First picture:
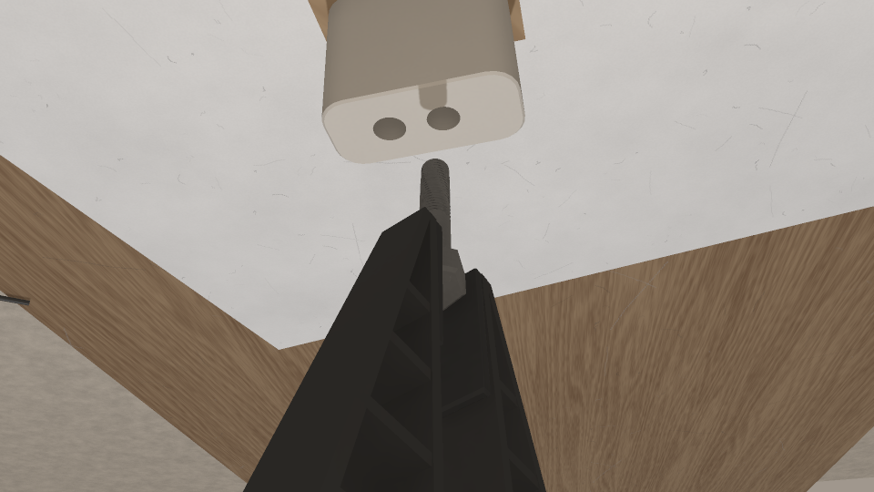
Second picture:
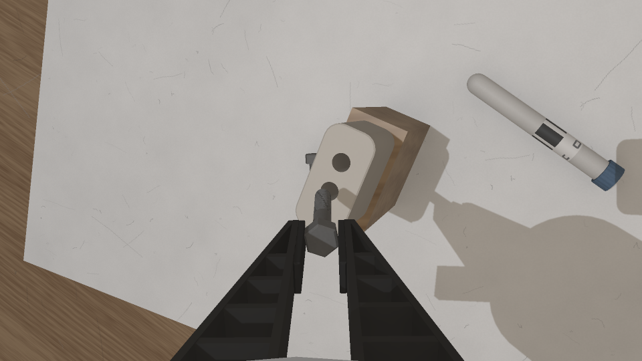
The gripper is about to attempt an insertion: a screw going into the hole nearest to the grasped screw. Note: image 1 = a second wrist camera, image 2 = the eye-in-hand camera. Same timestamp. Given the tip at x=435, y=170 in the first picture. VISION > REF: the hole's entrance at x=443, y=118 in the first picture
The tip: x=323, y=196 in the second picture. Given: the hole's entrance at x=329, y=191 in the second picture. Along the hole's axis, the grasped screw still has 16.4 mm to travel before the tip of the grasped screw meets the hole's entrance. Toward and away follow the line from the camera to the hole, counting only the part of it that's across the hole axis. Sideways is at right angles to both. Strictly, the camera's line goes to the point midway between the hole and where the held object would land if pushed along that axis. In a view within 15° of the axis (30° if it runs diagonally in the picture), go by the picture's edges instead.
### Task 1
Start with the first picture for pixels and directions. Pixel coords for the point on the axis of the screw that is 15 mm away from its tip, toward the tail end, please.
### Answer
x=434, y=209

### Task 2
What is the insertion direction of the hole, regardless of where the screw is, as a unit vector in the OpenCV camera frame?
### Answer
[-0.04, -0.83, 0.56]

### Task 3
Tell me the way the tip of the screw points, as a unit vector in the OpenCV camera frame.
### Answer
[0.00, -0.57, 0.82]

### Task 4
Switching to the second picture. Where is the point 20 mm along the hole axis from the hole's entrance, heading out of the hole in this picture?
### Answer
x=311, y=199

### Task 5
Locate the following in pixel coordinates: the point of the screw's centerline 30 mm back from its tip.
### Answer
x=321, y=229

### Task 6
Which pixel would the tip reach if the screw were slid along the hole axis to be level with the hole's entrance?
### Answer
x=336, y=189

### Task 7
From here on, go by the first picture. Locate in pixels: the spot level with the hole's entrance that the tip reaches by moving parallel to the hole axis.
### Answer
x=432, y=112

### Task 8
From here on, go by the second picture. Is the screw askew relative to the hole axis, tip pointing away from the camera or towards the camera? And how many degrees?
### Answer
Away, 12°

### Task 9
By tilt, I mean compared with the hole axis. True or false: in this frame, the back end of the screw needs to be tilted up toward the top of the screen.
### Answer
True

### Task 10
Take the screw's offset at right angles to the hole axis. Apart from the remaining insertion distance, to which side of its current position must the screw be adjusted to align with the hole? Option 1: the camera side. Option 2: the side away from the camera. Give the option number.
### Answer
2

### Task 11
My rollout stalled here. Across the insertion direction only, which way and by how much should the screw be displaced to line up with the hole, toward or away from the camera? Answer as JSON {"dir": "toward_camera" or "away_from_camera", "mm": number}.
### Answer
{"dir": "away_from_camera", "mm": 3.1}

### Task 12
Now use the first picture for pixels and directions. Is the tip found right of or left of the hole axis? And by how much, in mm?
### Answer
Left, 2.4 mm

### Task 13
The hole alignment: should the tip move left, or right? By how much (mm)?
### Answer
Right, 2.4 mm
